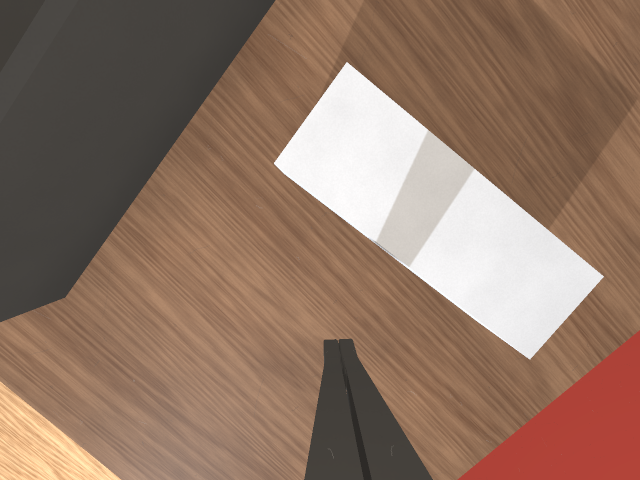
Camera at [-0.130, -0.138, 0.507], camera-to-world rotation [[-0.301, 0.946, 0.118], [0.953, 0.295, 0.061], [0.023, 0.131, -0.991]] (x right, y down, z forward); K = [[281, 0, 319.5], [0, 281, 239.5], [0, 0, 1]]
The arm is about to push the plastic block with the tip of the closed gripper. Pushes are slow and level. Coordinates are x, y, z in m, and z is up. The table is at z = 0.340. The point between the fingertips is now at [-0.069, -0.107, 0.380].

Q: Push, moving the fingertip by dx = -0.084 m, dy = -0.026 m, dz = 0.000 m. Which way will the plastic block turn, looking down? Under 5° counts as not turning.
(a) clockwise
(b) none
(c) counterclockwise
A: a

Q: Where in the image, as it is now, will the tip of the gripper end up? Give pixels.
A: [341, 155]

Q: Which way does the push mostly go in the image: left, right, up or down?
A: up

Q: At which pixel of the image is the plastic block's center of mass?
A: [425, 219]

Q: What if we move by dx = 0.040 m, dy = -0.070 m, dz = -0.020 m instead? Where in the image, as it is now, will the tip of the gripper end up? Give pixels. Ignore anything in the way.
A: [192, 358]

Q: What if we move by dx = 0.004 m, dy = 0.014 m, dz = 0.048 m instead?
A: [390, 446]
